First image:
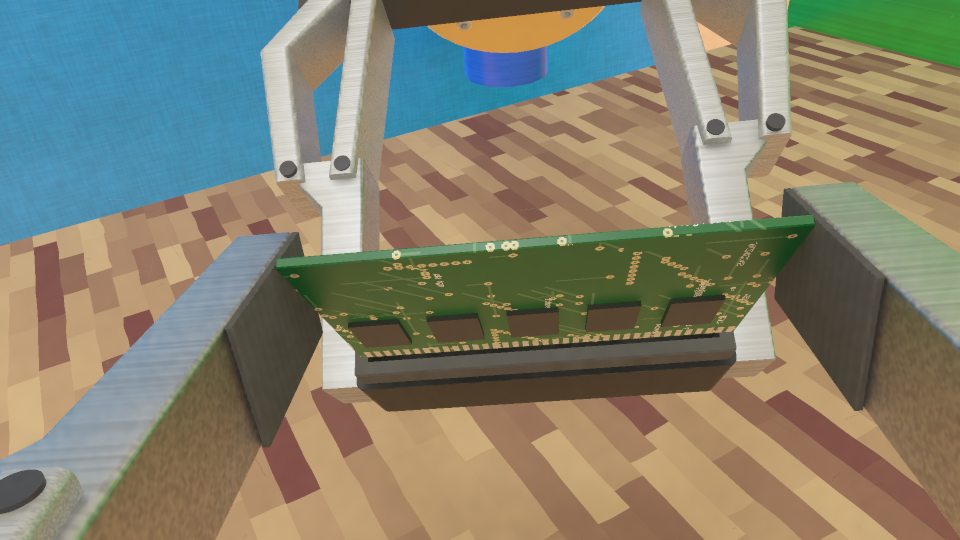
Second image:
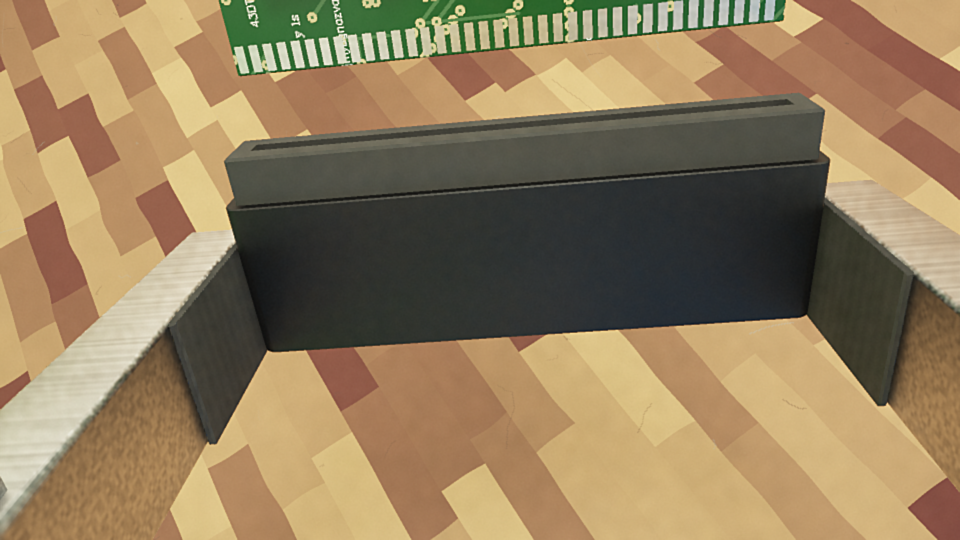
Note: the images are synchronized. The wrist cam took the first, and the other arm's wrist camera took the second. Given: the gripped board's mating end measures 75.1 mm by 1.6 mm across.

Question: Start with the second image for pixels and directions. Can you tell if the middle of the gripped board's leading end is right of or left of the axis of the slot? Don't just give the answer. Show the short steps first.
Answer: Leading end at (503, 48), slot at (515, 125)
Gap along the axis ≈ 10.1 mm
Pushed straight in, it lands at (509, 120)
Its miss has a component of 5.6 px left
Scale that way ≈ 6.98 px/mm
Offset = 5.6 / 6.98 = 0.8 mm
Answer: Left

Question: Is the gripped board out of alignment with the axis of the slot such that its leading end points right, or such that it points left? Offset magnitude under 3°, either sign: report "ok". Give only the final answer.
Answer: ok

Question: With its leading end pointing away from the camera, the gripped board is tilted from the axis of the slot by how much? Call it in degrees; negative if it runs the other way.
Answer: 0

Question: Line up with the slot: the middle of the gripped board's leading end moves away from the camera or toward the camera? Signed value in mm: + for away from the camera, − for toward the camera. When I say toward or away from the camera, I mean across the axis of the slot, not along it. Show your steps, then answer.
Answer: The second image: leading end at (503, 48), slot at (515, 125)
The first image: leading end at (543, 341), slot at (539, 343)
Let g be the gap along the axis, d the offset away from the second image's camera, and s the offset to the right in the second image
s ≈ -0.8 mm
In the second image it looks 10.5 mm out along the axis: 0.96 g + 0.28 d = 10.5
In the first image it looks 0.4 mm out along the axis: 0.29 g - 0.96 d + 0.02 s = 0.4
Solving: g = 10.2 mm, d = 2.6 mm
Answer: -2.6
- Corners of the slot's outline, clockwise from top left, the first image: (370, 349), (715, 324), (717, 337), (370, 362)
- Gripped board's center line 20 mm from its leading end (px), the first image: (541, 308)
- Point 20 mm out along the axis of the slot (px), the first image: (536, 313)
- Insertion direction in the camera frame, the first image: [0.11, 0.38, 0.92]
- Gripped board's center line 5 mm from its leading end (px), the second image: (500, 10)
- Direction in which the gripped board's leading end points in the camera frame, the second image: [0.10, 0.88, 0.47]
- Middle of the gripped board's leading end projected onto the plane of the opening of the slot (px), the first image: (544, 355)

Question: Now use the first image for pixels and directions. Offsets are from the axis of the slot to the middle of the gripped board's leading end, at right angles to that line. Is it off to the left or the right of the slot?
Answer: right

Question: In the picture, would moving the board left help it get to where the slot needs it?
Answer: Yes

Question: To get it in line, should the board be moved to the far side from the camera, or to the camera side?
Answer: To the far side from the camera, 2.7 mm.

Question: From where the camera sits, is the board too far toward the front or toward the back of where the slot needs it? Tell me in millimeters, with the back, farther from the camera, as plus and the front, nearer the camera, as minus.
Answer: -2.7 mm
